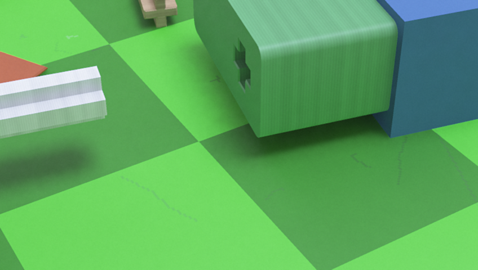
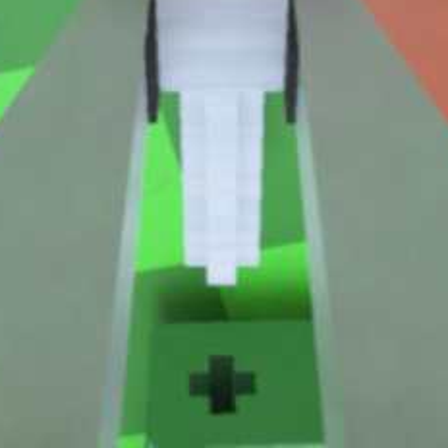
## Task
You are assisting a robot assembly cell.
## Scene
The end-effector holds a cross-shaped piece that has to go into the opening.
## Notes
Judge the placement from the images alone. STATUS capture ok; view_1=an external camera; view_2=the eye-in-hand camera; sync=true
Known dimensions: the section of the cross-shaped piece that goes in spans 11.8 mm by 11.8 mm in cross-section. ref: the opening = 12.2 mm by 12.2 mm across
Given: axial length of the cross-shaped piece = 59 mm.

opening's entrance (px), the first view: (241, 65)
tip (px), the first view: (100, 92)
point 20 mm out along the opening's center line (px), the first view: (160, 81)
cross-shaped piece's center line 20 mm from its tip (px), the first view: (12, 109)
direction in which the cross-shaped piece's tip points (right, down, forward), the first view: [0.95, -0.20, 0.25]
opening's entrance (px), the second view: (221, 382)
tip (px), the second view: (221, 254)
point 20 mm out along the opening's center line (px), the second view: (221, 310)
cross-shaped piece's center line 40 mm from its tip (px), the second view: (221, 59)
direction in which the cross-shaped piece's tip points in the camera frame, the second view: [0.00, 0.84, 0.55]
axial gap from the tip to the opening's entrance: 34 mm
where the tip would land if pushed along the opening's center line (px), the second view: (221, 382)
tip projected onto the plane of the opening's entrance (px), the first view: (241, 65)
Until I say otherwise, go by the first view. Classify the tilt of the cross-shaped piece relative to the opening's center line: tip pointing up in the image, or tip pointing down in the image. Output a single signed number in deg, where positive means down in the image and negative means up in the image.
0
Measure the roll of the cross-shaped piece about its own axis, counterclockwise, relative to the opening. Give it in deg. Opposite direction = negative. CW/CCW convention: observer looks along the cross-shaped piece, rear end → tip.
-2
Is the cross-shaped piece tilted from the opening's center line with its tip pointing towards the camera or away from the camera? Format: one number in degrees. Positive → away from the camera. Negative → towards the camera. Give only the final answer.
0
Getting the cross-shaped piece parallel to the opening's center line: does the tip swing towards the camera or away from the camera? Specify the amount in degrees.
0°
